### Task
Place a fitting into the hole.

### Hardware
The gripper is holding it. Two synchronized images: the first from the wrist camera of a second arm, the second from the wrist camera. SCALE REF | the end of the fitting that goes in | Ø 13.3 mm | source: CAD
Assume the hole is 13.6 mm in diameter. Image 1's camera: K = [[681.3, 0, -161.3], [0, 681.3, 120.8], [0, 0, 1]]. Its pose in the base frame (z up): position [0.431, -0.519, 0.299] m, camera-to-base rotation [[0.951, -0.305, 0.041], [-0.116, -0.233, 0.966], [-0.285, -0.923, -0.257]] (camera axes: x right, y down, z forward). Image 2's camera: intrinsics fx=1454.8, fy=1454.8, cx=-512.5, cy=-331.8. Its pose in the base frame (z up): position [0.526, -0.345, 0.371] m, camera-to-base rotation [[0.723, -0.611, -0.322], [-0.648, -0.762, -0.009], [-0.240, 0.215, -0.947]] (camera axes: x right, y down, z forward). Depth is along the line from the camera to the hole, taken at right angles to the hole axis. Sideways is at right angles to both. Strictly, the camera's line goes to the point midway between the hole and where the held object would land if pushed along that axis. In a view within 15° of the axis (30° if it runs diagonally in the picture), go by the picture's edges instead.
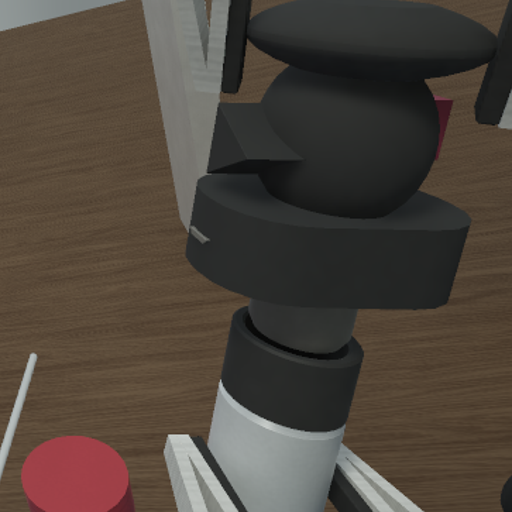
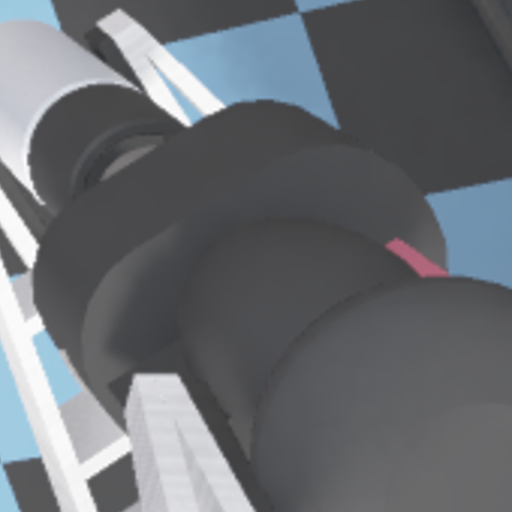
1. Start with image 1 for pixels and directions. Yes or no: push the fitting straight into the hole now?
Yes. It's lined up and straight, so guide it straight in.
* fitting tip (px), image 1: (295,331)
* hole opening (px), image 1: (295,331)
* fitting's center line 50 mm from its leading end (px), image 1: (368,4)
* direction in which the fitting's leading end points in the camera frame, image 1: [-0.01, 0.96, 0.27]
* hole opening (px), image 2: (149,199)
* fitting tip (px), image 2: (150,201)
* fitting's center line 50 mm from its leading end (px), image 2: (481,499)
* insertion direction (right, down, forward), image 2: [-0.01, -0.05, 1.00]
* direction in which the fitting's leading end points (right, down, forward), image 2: [-0.01, -0.05, 1.00]
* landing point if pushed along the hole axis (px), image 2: (149,200)
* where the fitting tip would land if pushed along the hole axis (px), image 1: (295,331)
